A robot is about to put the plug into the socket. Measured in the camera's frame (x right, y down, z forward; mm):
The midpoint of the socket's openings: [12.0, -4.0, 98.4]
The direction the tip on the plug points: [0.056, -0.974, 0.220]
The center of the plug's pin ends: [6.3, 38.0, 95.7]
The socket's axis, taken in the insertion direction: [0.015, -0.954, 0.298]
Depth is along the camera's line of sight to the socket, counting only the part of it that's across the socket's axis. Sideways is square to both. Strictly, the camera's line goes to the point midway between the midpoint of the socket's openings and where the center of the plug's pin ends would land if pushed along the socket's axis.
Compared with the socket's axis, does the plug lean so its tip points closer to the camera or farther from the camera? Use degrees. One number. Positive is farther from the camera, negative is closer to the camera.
-4
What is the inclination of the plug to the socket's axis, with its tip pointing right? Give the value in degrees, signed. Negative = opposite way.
3
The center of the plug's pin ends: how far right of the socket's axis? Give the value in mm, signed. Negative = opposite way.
-6
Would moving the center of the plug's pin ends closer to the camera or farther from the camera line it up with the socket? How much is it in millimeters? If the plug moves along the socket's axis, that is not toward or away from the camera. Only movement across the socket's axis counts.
9 mm closer
